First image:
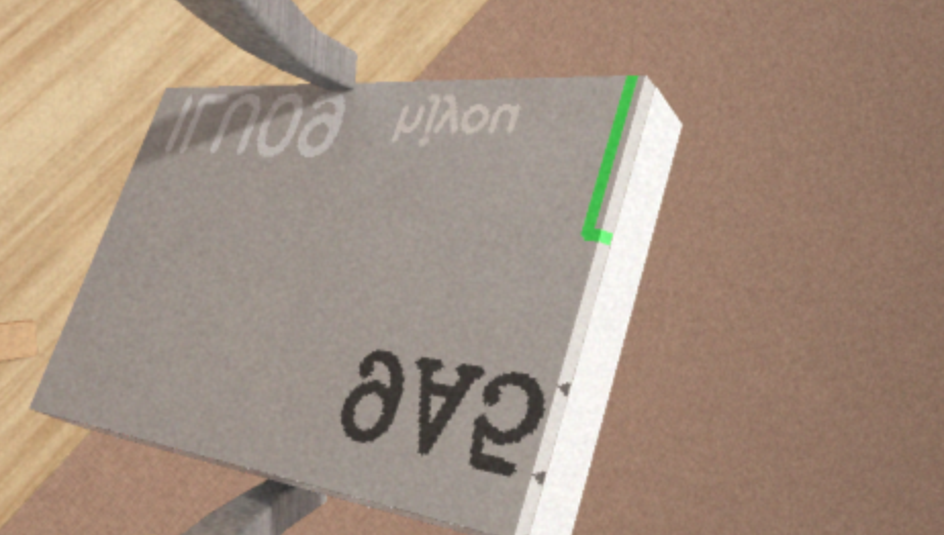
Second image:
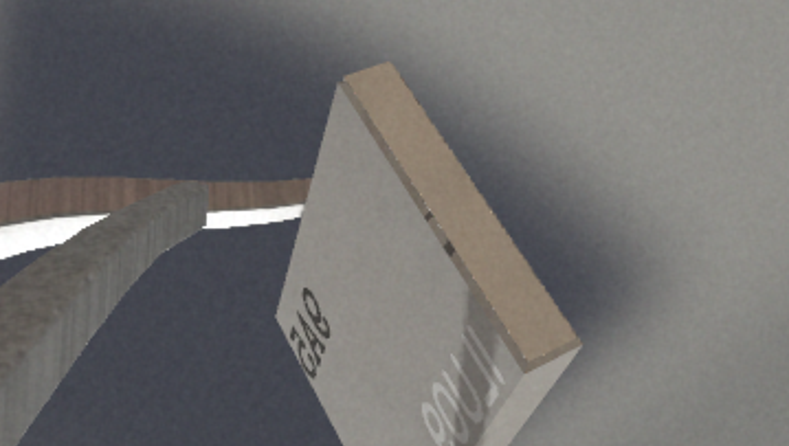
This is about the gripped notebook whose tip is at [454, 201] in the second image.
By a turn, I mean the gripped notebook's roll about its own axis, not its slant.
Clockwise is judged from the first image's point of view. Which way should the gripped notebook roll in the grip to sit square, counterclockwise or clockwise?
counterclockwise

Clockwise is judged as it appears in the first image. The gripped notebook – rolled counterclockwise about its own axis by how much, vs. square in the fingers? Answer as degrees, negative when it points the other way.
-23
